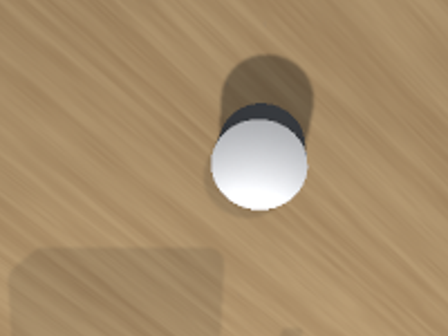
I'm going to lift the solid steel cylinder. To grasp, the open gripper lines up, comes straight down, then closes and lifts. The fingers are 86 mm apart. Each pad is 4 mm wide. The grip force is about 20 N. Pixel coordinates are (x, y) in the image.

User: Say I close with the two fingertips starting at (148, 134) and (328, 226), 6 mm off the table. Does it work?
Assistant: No.
